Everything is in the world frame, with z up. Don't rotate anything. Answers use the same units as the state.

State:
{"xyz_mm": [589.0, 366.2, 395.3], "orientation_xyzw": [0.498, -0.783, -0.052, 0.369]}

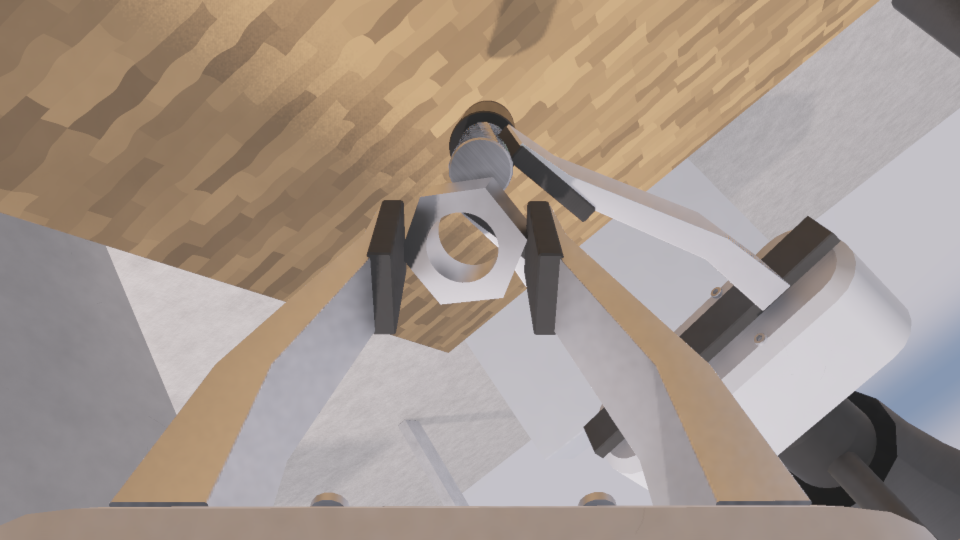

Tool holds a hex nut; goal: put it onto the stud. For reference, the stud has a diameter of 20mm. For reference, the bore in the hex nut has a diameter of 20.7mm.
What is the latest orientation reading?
[0.498, -0.783, -0.052, 0.369]
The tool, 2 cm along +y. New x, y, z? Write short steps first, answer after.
Now at [589.0, 366.2, 395.3]
Move by [0.0, 20.0, 0.0]
x: 589.0 + 0.0 = 589.0
y: 366.2 + 20.0 = 386.2
z: 395.3 + 0.0 = 395.3
=> [589.0, 386.2, 395.3]
